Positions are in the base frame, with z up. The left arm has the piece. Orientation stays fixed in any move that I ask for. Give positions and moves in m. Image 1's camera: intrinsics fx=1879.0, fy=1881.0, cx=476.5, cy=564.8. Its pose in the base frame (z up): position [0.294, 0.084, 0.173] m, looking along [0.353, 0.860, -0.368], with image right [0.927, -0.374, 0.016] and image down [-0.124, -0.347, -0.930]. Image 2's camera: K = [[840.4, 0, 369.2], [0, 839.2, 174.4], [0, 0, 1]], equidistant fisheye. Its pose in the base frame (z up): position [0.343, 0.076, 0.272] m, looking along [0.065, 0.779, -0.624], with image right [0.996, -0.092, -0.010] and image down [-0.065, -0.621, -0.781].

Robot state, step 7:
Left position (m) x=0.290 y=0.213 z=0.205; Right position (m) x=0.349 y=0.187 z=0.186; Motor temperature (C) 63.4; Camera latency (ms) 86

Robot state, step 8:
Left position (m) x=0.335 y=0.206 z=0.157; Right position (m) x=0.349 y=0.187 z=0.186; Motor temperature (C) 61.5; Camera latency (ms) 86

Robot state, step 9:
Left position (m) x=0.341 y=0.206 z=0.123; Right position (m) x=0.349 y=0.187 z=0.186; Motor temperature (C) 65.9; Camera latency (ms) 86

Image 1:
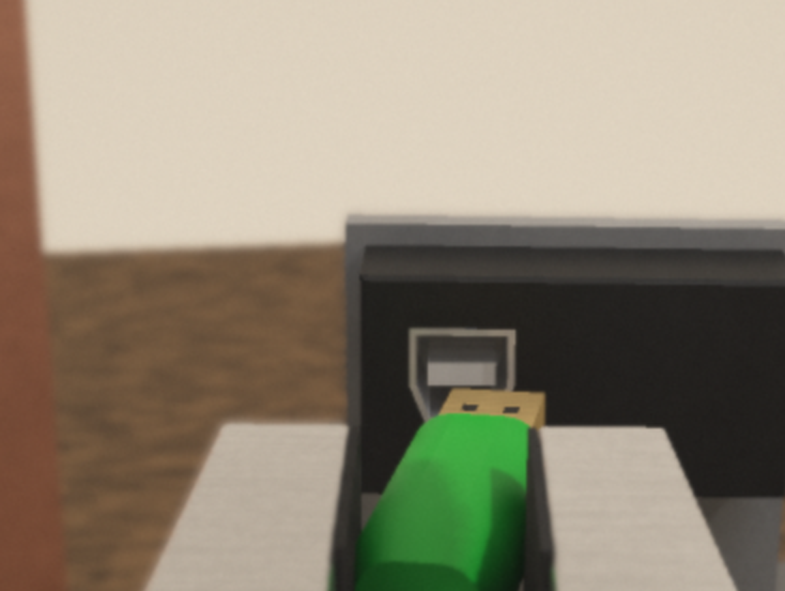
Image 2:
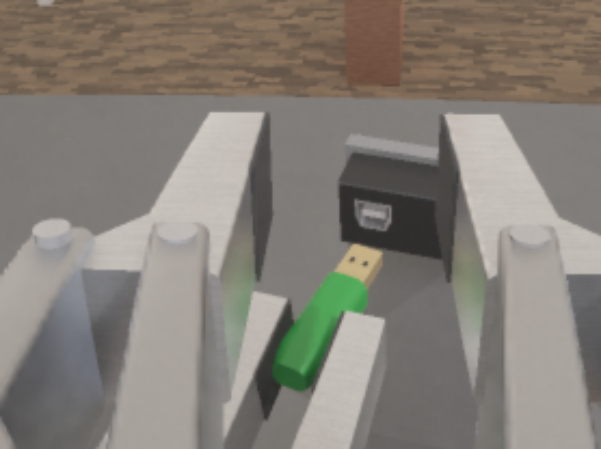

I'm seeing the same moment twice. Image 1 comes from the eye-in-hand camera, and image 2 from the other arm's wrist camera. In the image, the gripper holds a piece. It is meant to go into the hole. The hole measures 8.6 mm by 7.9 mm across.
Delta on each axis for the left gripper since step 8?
x=0.006 y=0.000 z=-0.034

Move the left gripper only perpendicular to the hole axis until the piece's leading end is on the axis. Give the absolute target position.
x=0.338 y=0.207 z=0.124
